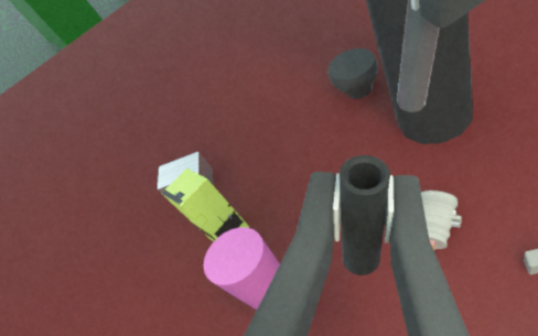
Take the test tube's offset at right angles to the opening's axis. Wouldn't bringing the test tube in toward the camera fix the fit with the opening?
Yes

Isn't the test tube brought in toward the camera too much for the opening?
No

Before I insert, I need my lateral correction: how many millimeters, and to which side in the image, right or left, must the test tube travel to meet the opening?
12.8 mm, left

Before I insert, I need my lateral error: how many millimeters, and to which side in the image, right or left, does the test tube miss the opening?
12.8 mm, right
